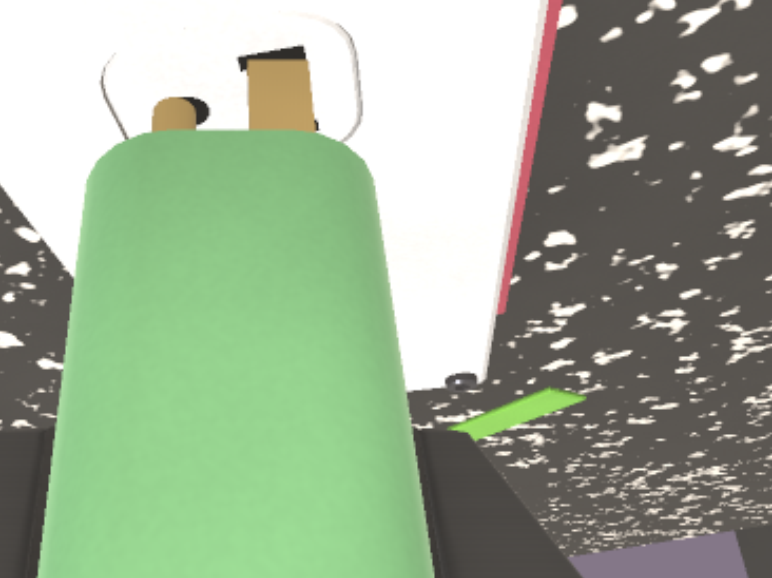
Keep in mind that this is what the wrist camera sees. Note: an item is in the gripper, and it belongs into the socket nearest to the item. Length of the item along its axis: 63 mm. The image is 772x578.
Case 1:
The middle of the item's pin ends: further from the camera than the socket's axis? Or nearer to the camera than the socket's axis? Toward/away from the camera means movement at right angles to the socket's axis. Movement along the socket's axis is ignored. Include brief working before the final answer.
Leading end at (227, 111), socket at (235, 103)
Gap along the axis ≈ 2.6 mm
Pushed straight in, it lands at (226, 92)
Its miss has a component of 11.9 px nearer to the camera
Scale that way ≈ 5.78 px/mm
Offset = 11.9 / 5.78 = 2.1 mm
Final answer: Nearer
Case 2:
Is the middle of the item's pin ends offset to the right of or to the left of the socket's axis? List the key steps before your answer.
Leading end at (227, 111), socket at (235, 103)
Gap along the axis ≈ 2.6 mm
Pushed straight in, it lands at (226, 92)
Its miss has a component of 8.6 px to the left
Scale that way ≈ 8.89 px/mm
Offset = 8.6 / 8.89 = 1.0 mm
Final answer: Left
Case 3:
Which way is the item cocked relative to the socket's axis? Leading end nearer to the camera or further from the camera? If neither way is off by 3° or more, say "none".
Further
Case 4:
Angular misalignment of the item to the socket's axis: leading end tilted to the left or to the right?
Right
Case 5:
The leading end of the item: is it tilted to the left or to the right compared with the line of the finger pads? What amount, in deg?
0°
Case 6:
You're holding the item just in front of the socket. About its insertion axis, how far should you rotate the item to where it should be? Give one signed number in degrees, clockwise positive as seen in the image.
-13°
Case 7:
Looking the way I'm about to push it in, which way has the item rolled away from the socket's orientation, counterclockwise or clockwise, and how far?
Clockwise, 13°.
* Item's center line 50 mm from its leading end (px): (233, 542)
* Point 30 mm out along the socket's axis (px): (251, 345)
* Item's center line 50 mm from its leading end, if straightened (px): (255, 577)
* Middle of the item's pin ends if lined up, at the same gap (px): (237, 122)
